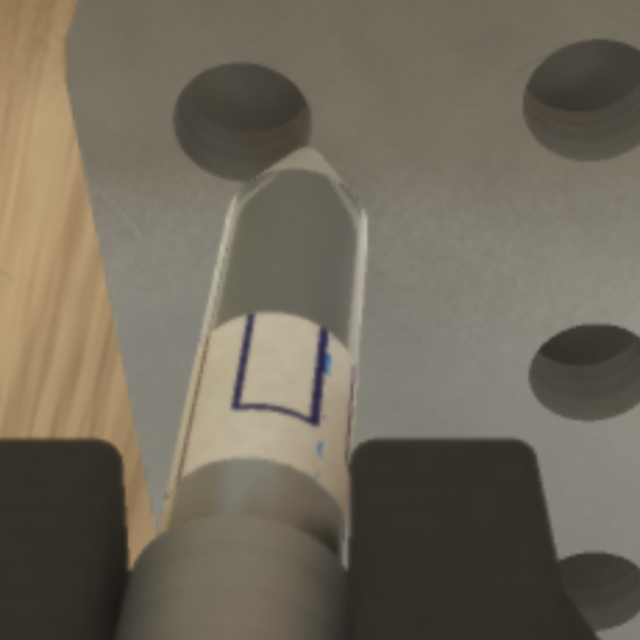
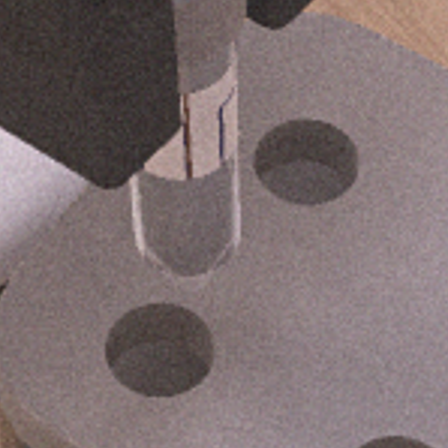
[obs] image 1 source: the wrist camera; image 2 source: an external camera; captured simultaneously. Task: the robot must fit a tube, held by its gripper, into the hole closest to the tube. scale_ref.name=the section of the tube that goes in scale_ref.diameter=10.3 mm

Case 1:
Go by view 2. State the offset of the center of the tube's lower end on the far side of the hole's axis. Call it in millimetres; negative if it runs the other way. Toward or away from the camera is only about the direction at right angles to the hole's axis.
4.4

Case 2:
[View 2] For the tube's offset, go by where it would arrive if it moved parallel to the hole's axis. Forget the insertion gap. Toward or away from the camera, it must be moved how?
Toward the camera

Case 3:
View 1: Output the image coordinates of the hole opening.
(242, 123)

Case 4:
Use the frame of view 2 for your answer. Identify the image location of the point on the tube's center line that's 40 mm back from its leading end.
(175, 41)

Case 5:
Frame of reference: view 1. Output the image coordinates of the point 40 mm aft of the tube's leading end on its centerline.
(251, 537)

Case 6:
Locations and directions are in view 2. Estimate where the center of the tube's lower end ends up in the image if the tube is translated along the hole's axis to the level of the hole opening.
(190, 312)

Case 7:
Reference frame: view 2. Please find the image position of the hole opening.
(160, 349)

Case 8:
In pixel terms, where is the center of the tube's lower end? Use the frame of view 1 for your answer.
(306, 161)

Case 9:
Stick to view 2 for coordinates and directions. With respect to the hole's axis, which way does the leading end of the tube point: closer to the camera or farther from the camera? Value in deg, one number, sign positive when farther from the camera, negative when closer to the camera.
1

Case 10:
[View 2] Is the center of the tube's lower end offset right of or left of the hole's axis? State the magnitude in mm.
Right, 3.0 mm

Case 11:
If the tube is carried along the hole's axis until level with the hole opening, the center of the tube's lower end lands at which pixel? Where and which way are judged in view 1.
(309, 120)

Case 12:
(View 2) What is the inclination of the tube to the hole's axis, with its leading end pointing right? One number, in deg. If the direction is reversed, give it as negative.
2

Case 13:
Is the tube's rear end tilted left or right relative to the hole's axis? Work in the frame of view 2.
Left

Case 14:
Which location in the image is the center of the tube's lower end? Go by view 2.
(190, 280)

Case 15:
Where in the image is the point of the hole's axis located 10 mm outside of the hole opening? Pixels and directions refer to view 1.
(233, 193)
